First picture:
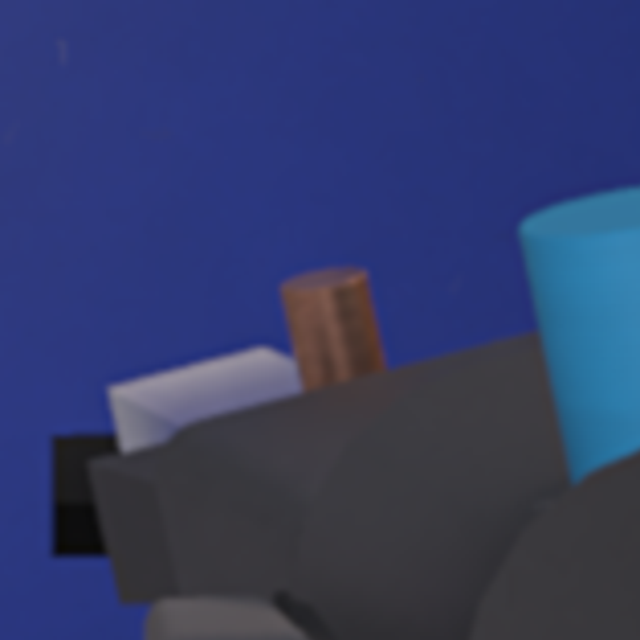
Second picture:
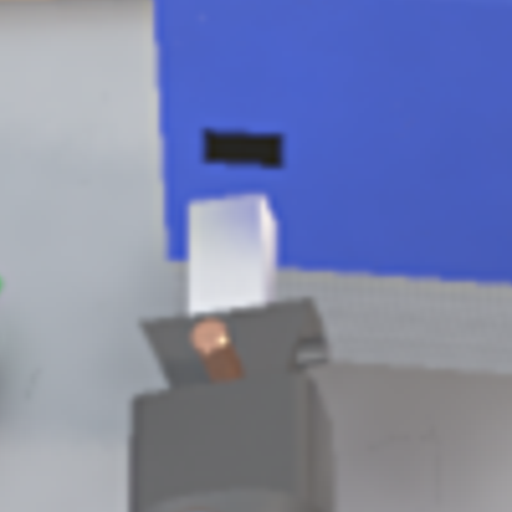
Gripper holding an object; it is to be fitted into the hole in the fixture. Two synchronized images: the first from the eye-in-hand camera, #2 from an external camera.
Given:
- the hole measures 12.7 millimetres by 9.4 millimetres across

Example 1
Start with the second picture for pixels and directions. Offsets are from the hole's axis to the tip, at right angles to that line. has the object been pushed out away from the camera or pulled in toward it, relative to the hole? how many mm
pulled in toward the camera, 8.6 mm
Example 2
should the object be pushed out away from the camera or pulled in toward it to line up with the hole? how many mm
pushed out away from the camera, 8.6 mm
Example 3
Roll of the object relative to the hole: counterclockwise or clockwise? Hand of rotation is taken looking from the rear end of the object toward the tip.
counterclockwise
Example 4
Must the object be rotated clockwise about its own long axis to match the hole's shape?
yes
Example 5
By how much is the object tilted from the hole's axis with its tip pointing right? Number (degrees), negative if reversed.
-6
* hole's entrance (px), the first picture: (136, 495)
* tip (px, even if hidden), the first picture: (195, 422)
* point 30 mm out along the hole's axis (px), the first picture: (236, 591)
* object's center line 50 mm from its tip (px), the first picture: (538, 599)
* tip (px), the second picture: (231, 211)
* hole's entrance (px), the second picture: (242, 149)
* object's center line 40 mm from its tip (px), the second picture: (232, 446)
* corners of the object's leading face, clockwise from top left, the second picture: (191, 203), (260, 193), (271, 220), (203, 230)
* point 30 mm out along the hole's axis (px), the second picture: (221, 314)
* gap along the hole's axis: 1.75 cm
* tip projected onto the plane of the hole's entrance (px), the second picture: (243, 116)
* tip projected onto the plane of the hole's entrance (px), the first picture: (140, 381)
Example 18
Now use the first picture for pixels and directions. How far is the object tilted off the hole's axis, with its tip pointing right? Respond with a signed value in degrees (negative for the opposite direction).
-6
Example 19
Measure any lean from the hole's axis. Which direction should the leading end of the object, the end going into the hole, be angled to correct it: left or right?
right
